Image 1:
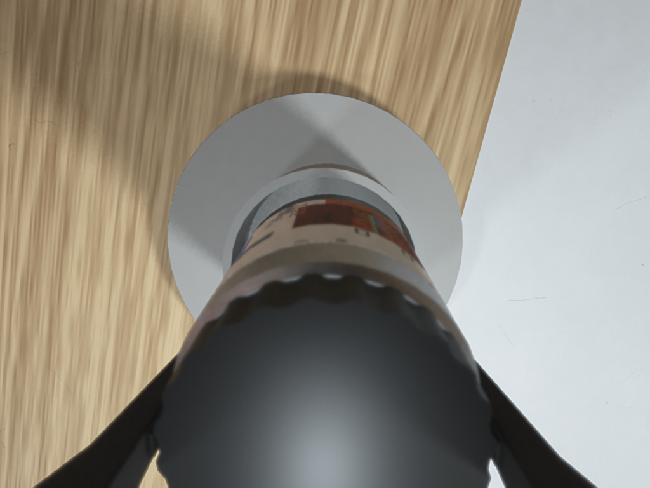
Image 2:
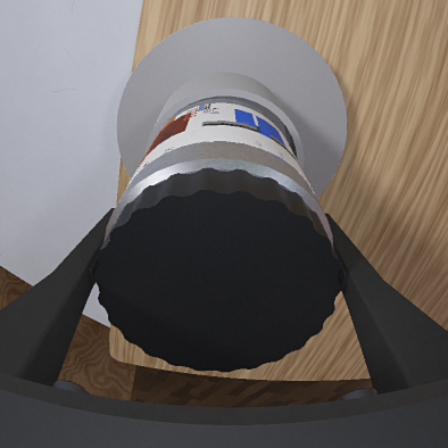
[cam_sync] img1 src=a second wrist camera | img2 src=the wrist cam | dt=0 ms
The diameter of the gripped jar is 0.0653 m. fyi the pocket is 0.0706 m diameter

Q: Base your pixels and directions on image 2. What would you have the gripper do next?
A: Swing the gripped jar's tail end 4 degrees away from the viewer, pivoting on its leading end. Shift the gripped jar 2.5 mm away from the viewer. Then guide it straight in.
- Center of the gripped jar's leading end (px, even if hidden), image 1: x=328, y=280
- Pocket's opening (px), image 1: x=323, y=270
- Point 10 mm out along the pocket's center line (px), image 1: x=322, y=278
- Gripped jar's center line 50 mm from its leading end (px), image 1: x=326, y=347
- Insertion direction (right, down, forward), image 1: [0.03, -0.21, 0.98]
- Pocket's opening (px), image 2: x=224, y=167
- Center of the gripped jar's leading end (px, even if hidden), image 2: x=220, y=166
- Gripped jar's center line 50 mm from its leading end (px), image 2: x=219, y=221
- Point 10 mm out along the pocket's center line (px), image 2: x=224, y=177
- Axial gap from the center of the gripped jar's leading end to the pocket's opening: 3.9 mm
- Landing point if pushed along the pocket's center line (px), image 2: x=220, y=163
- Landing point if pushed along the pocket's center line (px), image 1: x=328, y=277
